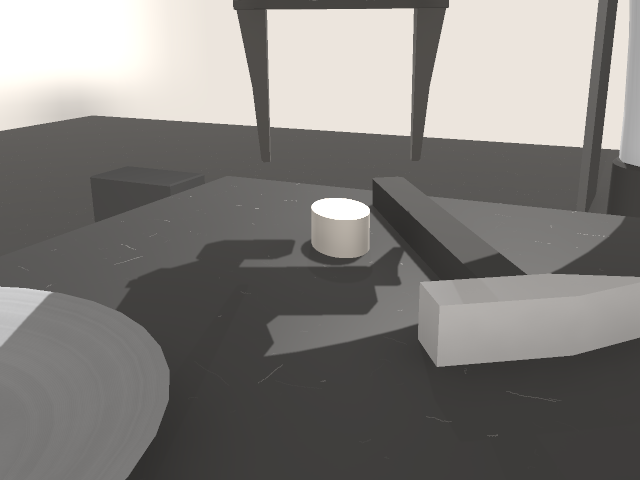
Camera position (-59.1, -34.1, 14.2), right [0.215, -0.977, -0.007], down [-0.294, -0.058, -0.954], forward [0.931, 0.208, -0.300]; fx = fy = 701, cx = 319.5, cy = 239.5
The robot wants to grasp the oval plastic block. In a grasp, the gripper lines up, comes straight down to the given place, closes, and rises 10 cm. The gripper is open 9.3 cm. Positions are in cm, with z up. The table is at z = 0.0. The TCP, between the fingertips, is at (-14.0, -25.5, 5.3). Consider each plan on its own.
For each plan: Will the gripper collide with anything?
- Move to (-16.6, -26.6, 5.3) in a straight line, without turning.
No.
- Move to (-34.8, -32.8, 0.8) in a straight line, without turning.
Yes.
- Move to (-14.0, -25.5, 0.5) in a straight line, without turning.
Yes.
